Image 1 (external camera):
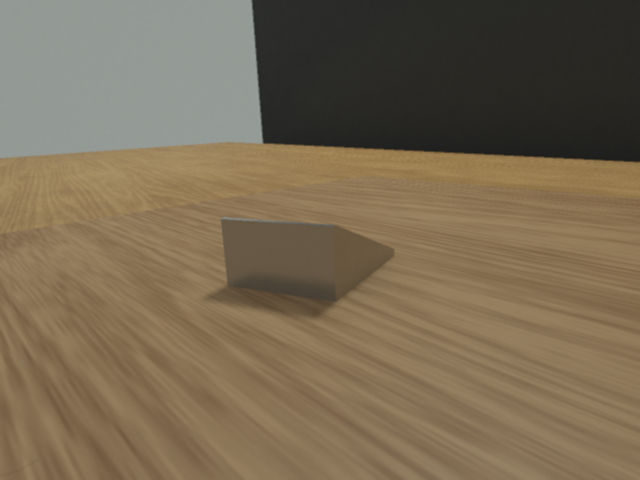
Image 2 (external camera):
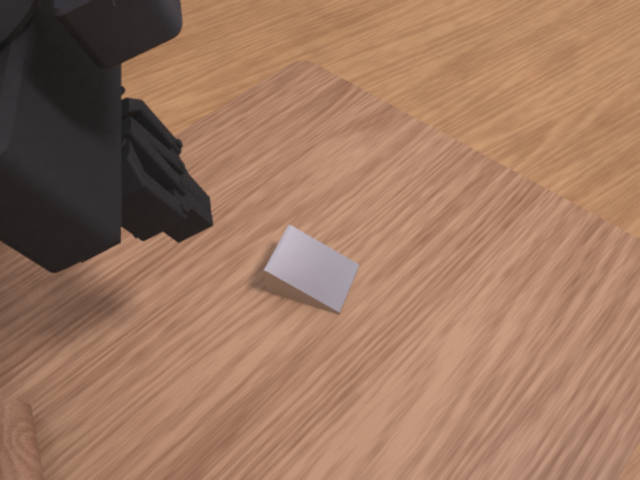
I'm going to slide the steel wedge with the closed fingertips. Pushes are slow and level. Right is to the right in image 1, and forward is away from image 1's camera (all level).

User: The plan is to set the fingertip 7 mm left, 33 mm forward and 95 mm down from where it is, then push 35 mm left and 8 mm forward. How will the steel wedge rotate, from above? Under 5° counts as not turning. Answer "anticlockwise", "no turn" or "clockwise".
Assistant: clockwise
